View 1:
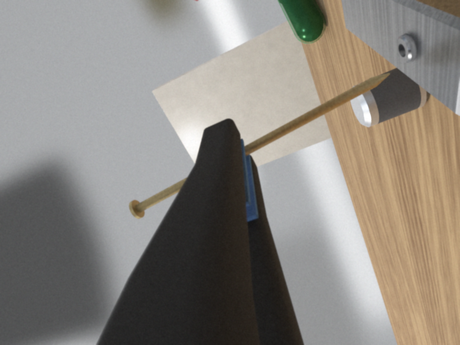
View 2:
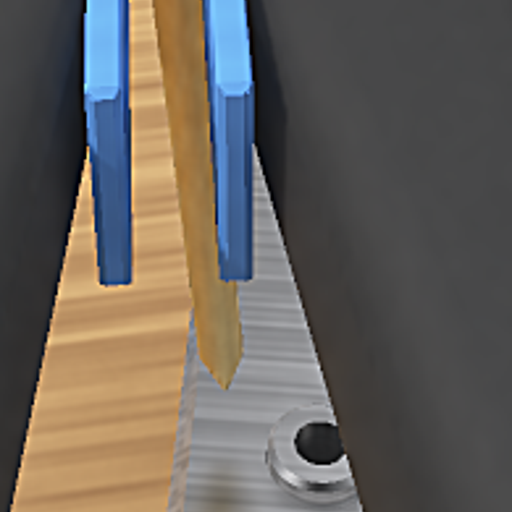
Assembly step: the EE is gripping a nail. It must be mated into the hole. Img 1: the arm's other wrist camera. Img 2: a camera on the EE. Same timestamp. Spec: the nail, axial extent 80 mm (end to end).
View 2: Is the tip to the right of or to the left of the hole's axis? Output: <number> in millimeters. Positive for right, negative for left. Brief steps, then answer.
Tip at [225, 387], hole at [320, 443]
Gap along the axis ≈ 2.3 mm
Pushed straight in, it lands at [225, 411]
Its miss has a component of 95.5 px left
Scale that way ≈ 16.33 px/mm
Offset = 95.5 / 16.33 = 5.8 mm
Final answer: -5.8
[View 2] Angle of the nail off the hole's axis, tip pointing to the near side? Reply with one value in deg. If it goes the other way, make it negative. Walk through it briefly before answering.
Tip at [225, 387]
30 mm back along its center line: [186, 58]
If it were straight, that would be at [219, 12]
The difference has a component of 43.4 px to the near side
At about 12.77 px/mm, that's 43.4 / 12.77 = 3.4 mm
Its tail end leans asin(3.4 / 30) = 7° that way, so its tip points to the far side
Final answer: -7
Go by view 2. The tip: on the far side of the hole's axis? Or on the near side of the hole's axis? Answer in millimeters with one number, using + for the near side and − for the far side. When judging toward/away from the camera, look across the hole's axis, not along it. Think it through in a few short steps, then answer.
View 2: tip at [225, 387], hole at [320, 443]
View 1: tip at [389, 73], hole at [401, 50]
Let g be the gap along the axis, d the offset away from view 2's camera, and s the offset to the right in view 2
s ≈ -5.9 mm
In view 2 it looks 2.9 mm out along the axis: 0.6 g + 0.8 d + 0.03 s = 2.9
In view 1 it looks 3.9 mm out along the axis: 0.93 g + 0.33 d - 0.19 s = 3.9
Solving: g = 2.2 mm, d = 2.2 mm
Final answer: -2.2
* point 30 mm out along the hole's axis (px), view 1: [280, 103]
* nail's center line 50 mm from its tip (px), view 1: [219, 164]
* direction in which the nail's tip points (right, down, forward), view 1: [0.87, -0.46, -0.18]
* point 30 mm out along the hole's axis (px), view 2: [333, 74]
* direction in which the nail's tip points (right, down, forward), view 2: [0.09, 0.74, 0.67]
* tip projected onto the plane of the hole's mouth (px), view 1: [398, 69]
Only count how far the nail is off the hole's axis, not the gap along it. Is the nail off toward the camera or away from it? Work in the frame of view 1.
away
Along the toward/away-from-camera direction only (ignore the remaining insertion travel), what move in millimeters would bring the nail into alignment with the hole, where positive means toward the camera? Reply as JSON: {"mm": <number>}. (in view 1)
{"mm": 4.8}
